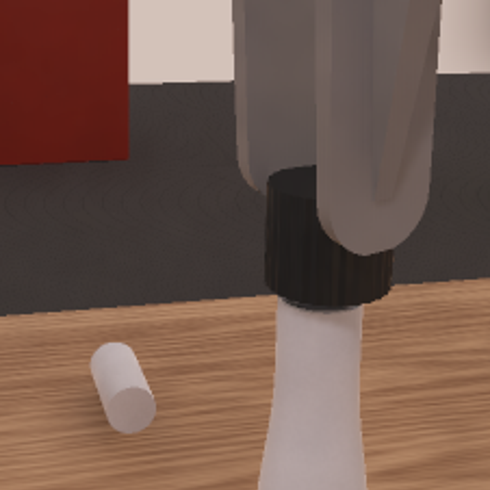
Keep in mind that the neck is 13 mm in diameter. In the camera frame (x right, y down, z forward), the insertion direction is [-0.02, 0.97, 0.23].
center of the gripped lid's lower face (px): [327, 282]
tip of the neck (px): [320, 295]
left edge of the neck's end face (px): [277, 293]
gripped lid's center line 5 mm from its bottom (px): [329, 251]
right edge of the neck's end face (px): [363, 297]
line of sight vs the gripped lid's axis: 69 degrees
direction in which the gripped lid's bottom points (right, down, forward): [-0.02, 0.97, 0.23]
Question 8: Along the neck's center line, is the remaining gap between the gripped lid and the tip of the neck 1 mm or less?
no
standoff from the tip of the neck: 2.6 mm
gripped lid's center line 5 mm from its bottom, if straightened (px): [329, 251]
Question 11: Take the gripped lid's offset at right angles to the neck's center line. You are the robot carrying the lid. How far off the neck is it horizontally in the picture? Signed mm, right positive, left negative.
+1.0 mm
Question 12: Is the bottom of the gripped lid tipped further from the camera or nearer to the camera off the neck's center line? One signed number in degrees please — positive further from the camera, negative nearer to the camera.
0
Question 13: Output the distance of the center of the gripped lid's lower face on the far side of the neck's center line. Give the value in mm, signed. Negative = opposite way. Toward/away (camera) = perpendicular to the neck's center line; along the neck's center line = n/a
-1.3
